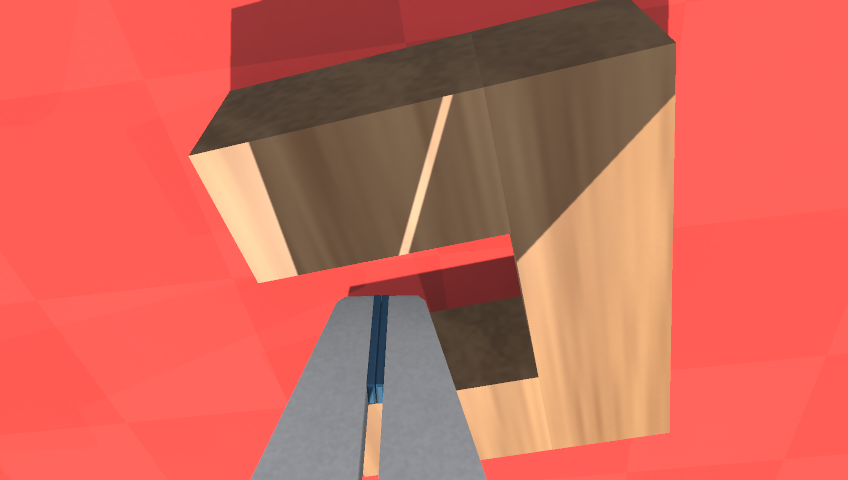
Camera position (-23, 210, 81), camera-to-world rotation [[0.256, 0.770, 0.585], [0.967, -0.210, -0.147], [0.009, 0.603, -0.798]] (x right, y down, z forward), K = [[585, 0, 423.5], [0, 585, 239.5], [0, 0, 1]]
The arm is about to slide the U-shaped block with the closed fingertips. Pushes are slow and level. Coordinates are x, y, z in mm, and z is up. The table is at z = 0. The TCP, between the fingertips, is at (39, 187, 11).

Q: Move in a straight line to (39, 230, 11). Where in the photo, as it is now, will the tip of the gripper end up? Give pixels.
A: (655, 248)

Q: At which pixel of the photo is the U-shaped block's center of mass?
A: (494, 274)

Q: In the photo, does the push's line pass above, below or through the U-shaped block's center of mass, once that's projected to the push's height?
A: Through it

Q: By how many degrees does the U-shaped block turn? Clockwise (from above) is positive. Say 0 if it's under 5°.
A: 0
